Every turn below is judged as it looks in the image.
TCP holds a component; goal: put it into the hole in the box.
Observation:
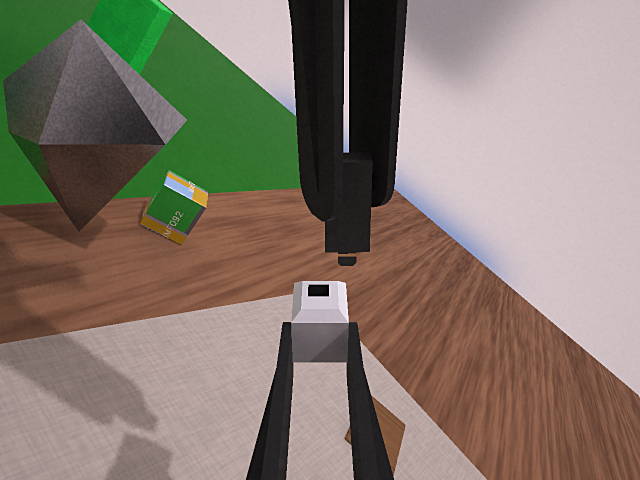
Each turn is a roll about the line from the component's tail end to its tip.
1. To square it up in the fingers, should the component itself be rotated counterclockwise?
Yes
